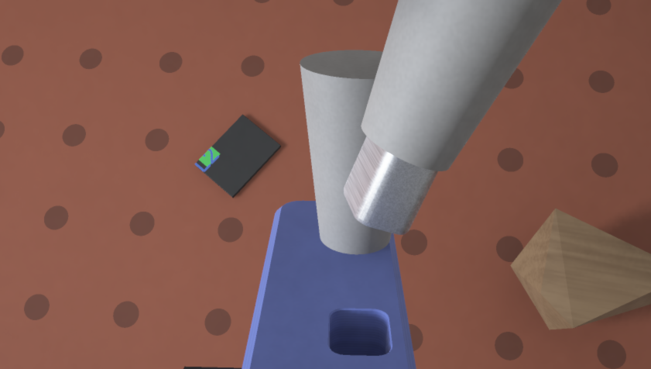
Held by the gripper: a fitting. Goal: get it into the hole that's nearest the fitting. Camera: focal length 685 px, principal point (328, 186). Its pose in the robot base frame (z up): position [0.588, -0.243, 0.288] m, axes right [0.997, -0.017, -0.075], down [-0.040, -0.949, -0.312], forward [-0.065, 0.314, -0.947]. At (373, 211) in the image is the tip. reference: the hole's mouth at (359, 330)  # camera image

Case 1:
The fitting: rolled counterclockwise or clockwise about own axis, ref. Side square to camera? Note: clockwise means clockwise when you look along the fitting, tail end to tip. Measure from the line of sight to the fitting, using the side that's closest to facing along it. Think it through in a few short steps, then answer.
Across its tip, its midline runs from (348, 204) to (398, 218)
Square to the camera, that would run from (348, 200) to (399, 223)
So it's rolled about 25° counterclockwise
=> counterclockwise
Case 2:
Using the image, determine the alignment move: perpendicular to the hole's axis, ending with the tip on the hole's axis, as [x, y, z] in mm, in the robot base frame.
[-1.8, -4.6, 5.7]
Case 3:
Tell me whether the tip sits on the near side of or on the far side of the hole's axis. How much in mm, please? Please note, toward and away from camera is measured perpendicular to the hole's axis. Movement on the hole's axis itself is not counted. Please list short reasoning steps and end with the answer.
Tip at (373, 211), hole at (359, 330)
Gap along the axis ≈ 19.9 mm
Pushed straight in, it lands at (369, 308)
Its miss has a component of 22.3 px to the far side
Scale that way ≈ 3.01 px/mm
Offset = 22.3 / 3.01 = 7.4 mm
=> 7.4 mm to the far side
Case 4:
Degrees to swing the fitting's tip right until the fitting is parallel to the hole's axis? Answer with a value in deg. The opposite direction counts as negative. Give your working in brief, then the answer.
Tip at (373, 211)
30 mm back along its center line: (447, 54)
If it were straight, that would be at (381, 41)
The difference has a component of 66.6 px right
At about 6.24 px/mm, that's 66.6 / 6.24 = 10.7 mm
Its tail end leans asin(10.7 / 30) = 21° that way, so its tip points left
=> +21
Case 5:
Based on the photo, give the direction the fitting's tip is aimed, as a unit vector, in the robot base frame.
[-0.43, -0.70, -0.58]
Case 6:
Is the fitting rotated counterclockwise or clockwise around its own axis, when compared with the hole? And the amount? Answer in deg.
13° counterclockwise
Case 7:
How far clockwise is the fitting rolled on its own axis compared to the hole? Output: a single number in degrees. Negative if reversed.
-13
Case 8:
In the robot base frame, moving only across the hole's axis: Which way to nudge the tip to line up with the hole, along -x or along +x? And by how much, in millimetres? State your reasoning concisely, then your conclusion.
Move right ≈ -1.6 mm, along [1.00, -0.08, -0.03]
Move to the far side ≈ -7.4 mm, along [0.03, 0.64, -0.77]
x: -1.6 × 1.0 + -7.4 × 0.03 = -1.8 mm
=> 1.8 mm -x
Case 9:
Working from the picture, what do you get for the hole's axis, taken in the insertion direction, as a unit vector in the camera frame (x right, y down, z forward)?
[-0.02, 0.93, 0.37]
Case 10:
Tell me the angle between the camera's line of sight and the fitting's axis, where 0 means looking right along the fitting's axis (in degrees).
69
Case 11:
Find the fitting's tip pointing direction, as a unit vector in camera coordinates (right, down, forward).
[-0.37, 0.86, 0.36]
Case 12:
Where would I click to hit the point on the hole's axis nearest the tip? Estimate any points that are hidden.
(363, 229)
